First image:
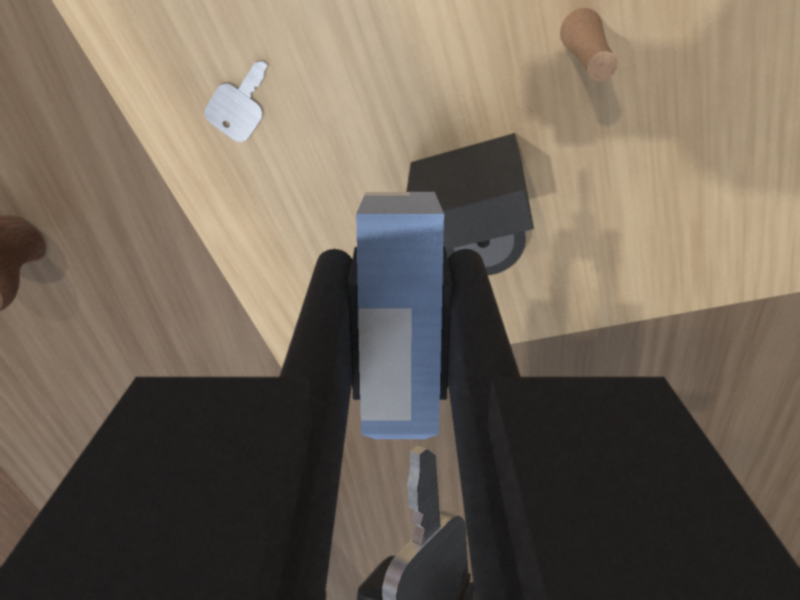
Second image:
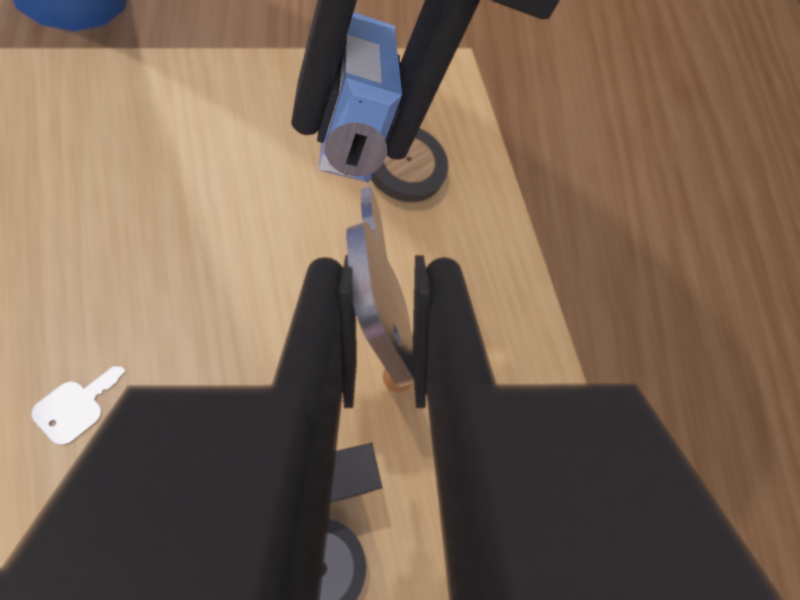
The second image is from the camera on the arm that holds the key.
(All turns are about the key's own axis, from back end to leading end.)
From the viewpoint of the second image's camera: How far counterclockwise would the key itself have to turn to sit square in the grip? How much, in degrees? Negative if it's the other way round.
-20
